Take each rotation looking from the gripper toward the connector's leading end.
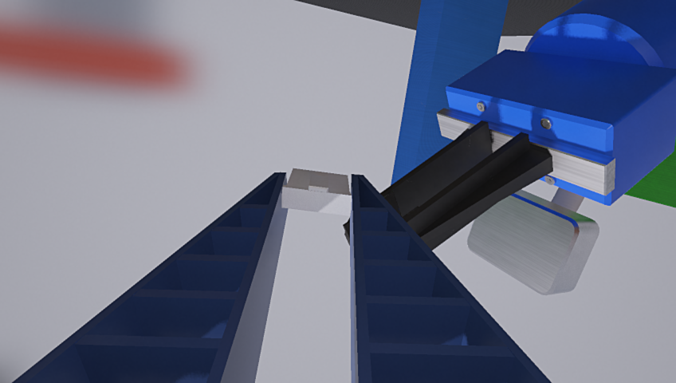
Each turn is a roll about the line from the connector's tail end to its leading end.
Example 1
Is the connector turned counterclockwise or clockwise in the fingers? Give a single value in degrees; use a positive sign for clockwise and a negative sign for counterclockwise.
6
